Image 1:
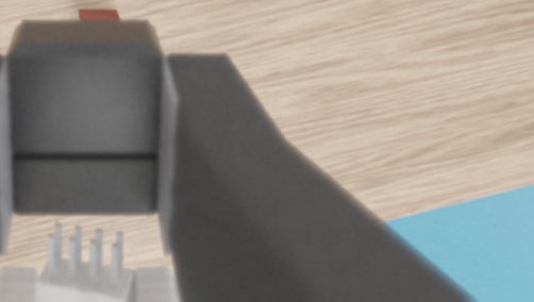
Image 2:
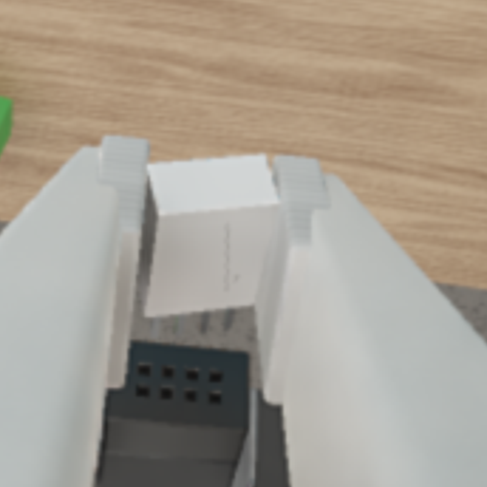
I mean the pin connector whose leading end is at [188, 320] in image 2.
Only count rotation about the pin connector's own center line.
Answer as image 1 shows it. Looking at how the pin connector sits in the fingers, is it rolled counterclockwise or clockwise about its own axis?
clockwise
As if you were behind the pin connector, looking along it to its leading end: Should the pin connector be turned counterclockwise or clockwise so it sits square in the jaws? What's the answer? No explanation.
clockwise
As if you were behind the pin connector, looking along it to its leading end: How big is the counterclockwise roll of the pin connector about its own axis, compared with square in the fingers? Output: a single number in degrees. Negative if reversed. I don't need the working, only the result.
15
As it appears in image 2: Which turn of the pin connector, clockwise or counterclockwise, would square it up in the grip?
clockwise
